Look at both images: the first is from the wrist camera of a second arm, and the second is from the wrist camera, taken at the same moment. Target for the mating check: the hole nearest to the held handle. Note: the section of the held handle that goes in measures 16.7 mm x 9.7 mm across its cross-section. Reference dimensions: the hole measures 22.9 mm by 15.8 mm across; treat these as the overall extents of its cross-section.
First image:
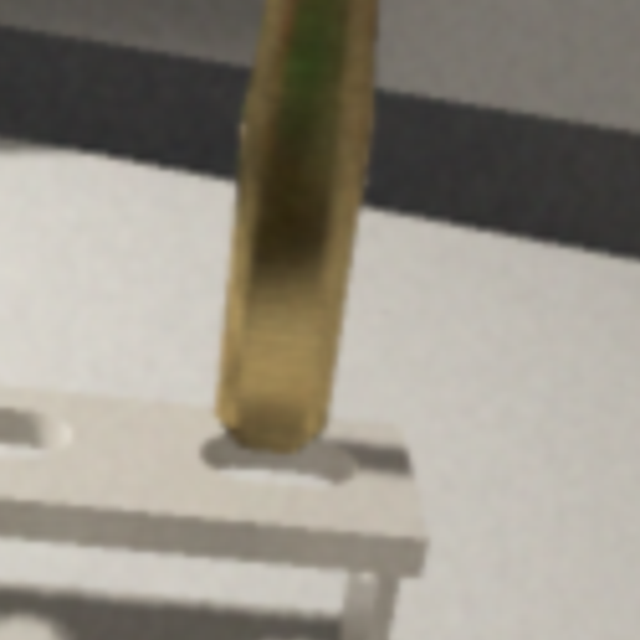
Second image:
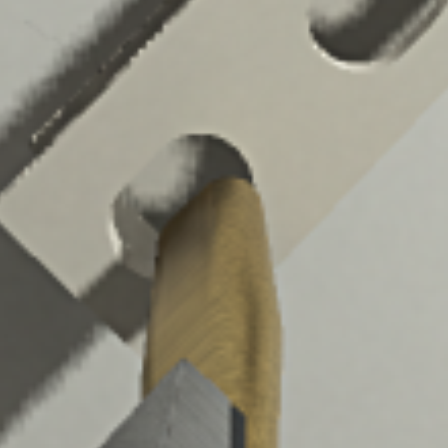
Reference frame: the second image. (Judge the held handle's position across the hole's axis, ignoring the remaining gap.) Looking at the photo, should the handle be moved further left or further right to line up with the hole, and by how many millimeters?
Further left, 4 mm

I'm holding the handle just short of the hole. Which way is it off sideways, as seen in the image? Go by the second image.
Right.

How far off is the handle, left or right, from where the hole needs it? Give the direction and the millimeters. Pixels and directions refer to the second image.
4 mm right

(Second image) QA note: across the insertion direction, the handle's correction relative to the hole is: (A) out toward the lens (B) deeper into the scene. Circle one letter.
A

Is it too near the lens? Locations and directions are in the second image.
No

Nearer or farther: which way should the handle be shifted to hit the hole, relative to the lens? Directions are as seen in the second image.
Nearer
